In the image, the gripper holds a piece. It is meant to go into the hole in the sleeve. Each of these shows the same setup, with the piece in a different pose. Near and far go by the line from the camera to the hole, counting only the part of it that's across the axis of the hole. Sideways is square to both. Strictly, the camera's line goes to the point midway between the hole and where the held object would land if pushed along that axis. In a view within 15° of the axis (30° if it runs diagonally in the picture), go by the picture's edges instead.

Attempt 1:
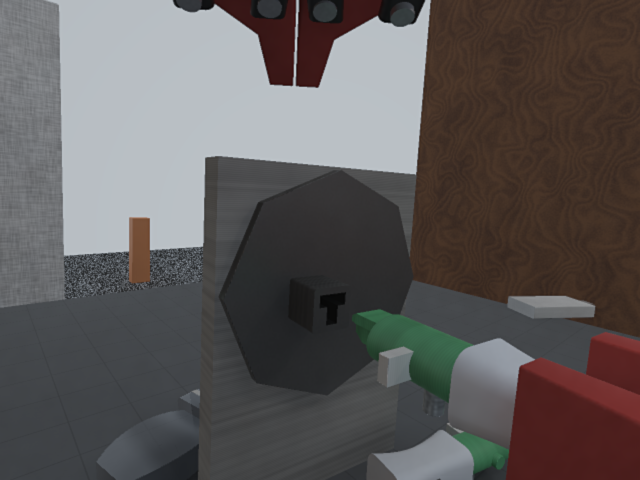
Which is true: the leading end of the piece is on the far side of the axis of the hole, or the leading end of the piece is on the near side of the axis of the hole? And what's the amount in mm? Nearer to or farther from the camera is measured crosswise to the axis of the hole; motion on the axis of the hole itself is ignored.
0 mm
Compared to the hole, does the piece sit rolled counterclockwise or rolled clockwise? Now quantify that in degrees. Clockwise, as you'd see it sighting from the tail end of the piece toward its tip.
0°
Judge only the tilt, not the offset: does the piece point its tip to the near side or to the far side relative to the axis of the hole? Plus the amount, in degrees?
0°
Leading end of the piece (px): (358, 322)
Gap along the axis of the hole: 12 mm

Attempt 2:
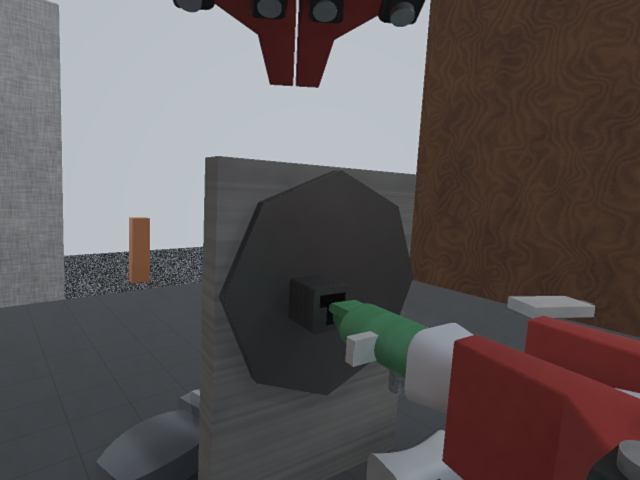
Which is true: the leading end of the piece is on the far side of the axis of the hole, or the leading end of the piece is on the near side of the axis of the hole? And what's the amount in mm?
0 mm
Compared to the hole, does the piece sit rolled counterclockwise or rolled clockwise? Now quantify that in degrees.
0°
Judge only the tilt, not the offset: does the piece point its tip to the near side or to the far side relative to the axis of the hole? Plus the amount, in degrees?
0°
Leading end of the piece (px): (335, 311)
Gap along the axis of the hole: 2 mm
